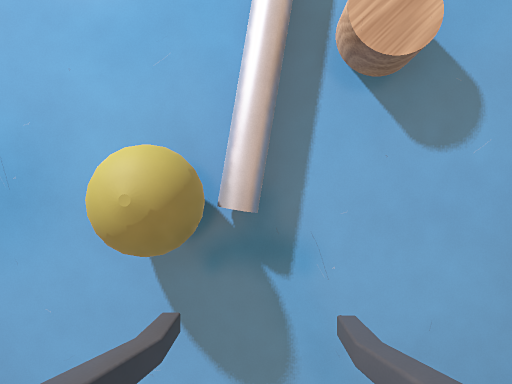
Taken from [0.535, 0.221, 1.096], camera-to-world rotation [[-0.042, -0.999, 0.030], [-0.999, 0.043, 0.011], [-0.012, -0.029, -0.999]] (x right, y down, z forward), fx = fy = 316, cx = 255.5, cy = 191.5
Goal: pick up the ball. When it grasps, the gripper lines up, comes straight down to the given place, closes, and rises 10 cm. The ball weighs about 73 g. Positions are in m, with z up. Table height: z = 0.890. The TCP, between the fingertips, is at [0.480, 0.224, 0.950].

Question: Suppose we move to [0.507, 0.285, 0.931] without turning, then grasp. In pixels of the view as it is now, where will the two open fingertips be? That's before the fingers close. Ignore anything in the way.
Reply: [71, 259] and [207, 261]

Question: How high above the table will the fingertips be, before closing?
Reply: 0.041 m

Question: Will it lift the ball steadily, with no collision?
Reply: No.
